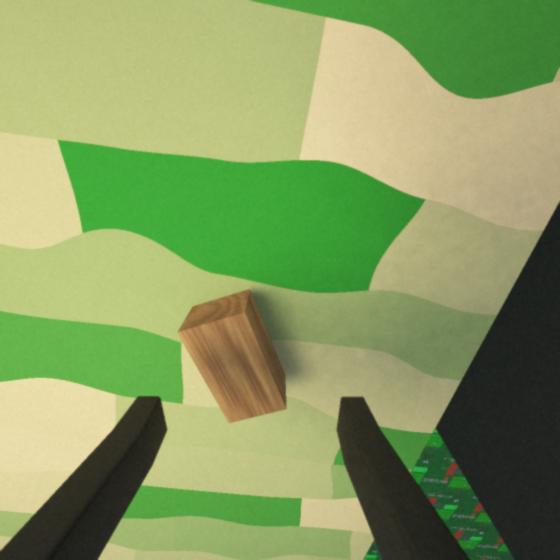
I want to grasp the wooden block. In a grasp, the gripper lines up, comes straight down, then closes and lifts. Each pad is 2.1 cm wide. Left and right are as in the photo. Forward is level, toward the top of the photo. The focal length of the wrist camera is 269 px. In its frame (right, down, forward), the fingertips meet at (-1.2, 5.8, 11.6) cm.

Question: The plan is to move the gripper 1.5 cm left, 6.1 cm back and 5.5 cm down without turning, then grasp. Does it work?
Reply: No

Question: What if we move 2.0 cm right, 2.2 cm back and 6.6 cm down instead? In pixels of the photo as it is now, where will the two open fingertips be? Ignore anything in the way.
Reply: (235, 356) and (343, 356)

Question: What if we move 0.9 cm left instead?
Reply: (142, 414) and (317, 414)

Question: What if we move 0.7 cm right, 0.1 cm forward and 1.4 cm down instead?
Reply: (189, 388) and (347, 388)

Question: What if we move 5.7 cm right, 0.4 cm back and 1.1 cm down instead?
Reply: (294, 399) and (451, 399)
